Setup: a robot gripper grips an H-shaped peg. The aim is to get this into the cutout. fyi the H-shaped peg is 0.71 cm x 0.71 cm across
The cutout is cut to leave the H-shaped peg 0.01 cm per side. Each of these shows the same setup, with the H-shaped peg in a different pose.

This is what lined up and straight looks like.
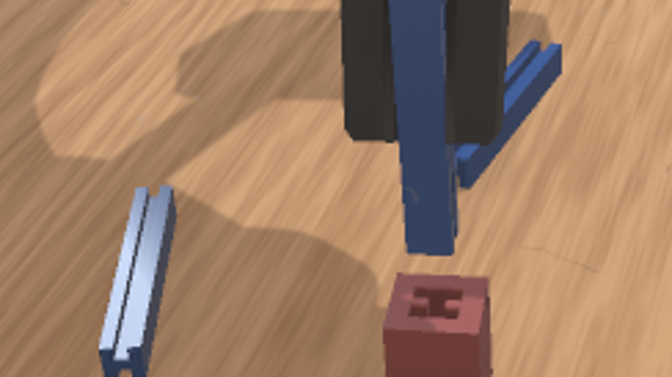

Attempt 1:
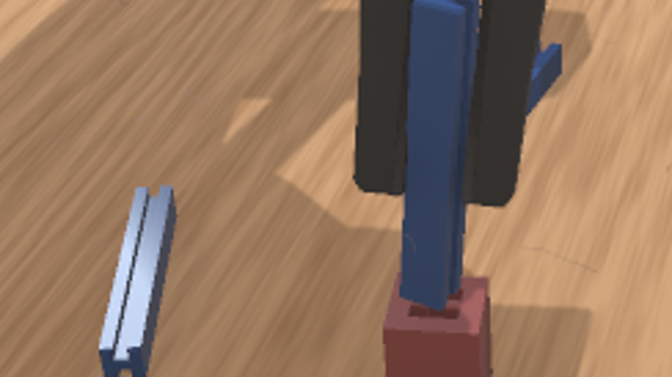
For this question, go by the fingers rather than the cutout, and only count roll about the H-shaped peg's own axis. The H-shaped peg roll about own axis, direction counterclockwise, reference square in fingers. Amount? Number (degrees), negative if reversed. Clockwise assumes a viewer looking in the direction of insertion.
-18.2
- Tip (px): (430, 294)
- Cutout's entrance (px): (436, 302)
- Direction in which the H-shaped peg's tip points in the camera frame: [0.00, 0.86, 0.52]

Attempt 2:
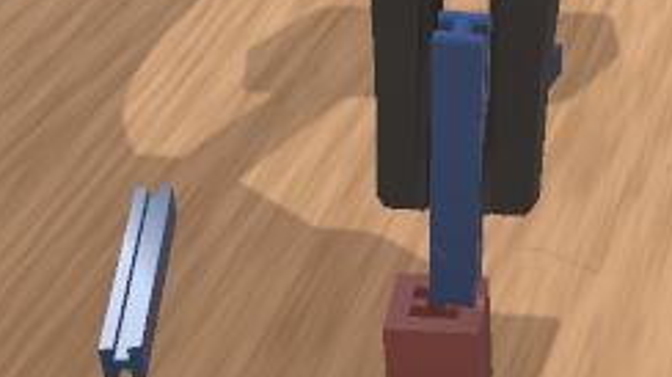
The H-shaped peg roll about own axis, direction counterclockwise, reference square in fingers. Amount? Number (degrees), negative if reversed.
-0.4
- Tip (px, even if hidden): (455, 291)
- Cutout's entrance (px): (436, 302)
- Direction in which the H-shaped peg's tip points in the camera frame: [0.05, 0.77, 0.64]

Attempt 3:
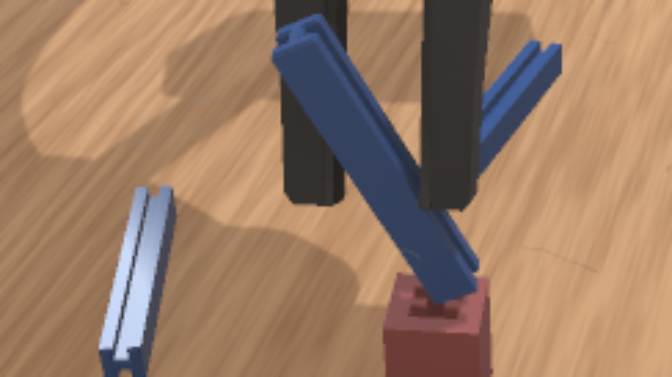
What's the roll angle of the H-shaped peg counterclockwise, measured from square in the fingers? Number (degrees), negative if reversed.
+4.0
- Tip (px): (458, 284)
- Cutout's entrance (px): (436, 302)
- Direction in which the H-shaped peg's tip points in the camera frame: [0.49, 0.73, 0.48]

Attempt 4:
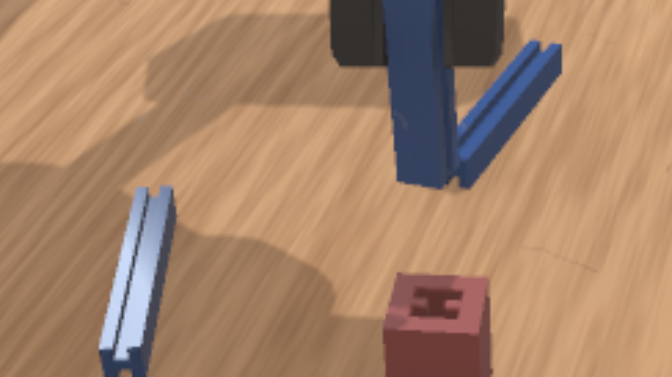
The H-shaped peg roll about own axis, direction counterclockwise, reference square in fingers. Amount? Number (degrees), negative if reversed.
-15.3
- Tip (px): (428, 175)
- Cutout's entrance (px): (436, 302)
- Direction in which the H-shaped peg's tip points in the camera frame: [0.11, 0.86, 0.49]

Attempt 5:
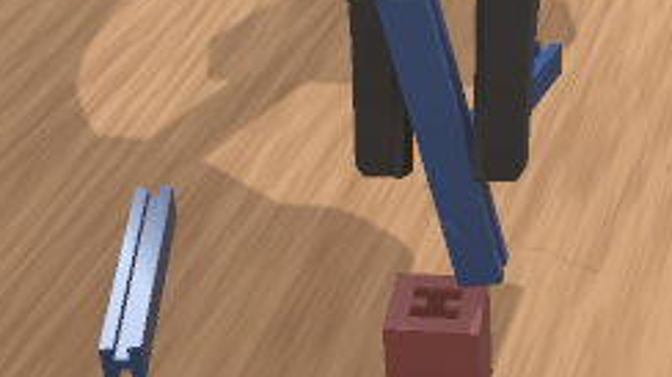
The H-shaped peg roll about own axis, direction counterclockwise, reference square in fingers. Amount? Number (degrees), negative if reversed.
-2.1
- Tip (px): (484, 274)
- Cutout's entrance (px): (436, 302)
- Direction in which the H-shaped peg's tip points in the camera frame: [0.28, 0.85, 0.44]

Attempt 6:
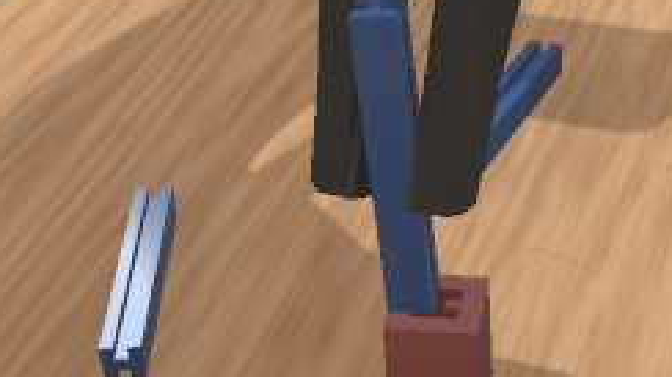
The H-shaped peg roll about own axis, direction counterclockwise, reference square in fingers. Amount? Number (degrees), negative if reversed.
+13.1
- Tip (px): (414, 300)
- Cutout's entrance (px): (436, 302)
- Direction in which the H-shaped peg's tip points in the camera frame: [0.14, 0.86, 0.49]

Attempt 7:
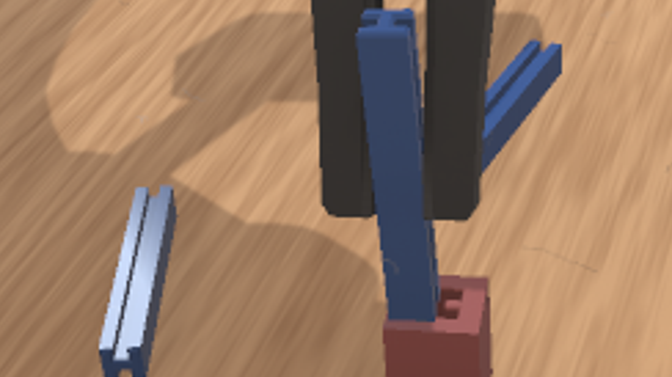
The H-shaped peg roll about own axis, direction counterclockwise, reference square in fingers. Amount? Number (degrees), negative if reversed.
+0.1
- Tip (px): (415, 308)
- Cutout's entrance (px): (436, 302)
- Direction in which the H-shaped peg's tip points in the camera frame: [0.12, 0.83, 0.55]
